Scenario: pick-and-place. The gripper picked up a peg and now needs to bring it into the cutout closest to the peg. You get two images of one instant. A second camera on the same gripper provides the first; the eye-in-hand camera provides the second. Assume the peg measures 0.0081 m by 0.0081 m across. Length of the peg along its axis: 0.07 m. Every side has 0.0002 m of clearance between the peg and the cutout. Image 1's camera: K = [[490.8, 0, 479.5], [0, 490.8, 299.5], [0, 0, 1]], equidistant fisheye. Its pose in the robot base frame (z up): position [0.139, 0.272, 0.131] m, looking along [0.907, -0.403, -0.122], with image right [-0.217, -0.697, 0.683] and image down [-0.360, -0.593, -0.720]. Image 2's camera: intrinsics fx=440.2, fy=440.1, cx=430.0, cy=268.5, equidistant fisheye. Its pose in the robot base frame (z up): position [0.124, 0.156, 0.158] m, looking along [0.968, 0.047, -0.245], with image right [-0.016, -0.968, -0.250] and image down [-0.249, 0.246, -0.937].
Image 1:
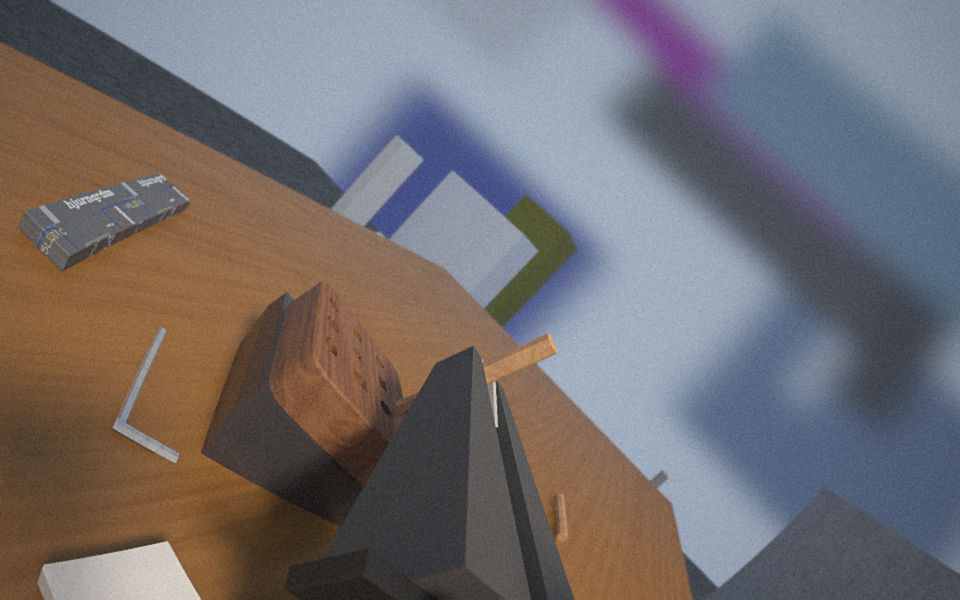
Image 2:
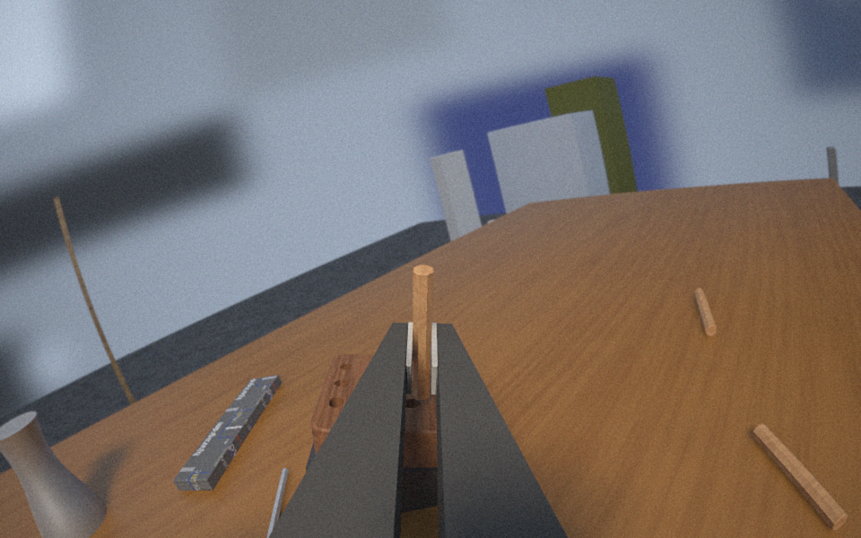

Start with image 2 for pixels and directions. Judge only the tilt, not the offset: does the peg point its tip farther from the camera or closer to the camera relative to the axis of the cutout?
Farther

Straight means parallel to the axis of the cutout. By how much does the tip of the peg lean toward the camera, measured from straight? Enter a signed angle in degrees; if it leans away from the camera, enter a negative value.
-14°

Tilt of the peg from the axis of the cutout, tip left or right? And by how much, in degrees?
0°

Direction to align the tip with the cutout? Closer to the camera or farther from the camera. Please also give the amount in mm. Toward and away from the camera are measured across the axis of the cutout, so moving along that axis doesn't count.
Closer, 1.1 mm

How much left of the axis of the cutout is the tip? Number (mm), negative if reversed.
-4.9

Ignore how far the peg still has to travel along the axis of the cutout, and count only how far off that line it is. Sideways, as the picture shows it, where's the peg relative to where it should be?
Too far right

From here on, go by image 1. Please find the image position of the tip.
(401, 410)

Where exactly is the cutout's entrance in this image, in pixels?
(386, 409)

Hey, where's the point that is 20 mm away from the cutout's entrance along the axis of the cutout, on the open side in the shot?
(425, 385)

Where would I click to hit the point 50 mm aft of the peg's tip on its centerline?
(506, 364)

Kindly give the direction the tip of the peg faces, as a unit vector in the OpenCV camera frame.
[-0.87, 0.43, 0.23]

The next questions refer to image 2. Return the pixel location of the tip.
(421, 394)

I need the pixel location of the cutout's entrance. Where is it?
(411, 403)

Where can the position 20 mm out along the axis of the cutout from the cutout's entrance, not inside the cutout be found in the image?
(411, 367)

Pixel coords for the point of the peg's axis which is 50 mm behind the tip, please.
(422, 311)

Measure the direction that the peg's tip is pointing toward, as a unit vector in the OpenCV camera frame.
[-0.02, 0.88, 0.47]

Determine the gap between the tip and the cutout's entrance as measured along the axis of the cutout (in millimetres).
4.5 mm

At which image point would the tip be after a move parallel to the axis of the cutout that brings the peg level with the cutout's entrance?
(421, 402)

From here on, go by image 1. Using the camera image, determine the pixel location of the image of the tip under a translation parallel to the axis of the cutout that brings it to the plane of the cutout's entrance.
(392, 415)
